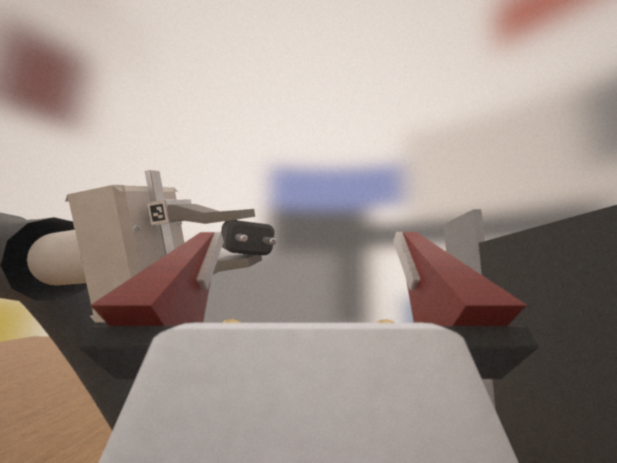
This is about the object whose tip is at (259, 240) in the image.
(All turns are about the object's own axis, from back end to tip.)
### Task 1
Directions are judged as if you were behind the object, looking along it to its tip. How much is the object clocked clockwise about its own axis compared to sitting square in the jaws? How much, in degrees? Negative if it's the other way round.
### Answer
-16

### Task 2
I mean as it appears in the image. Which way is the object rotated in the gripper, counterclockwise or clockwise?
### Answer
clockwise

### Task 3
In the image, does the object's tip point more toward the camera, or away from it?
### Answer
toward

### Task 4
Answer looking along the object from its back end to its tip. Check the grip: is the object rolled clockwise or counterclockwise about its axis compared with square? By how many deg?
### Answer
counterclockwise, 16°
